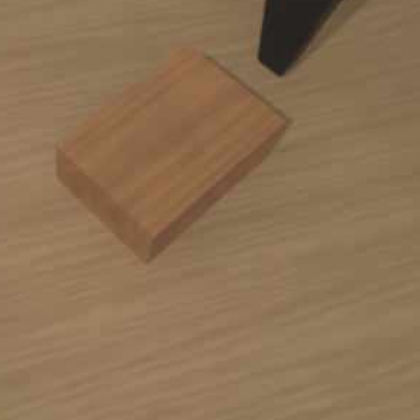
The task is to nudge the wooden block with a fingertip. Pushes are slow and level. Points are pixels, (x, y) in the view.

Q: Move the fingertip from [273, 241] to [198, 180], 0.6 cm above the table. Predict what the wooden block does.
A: It slides along with almost no turn.
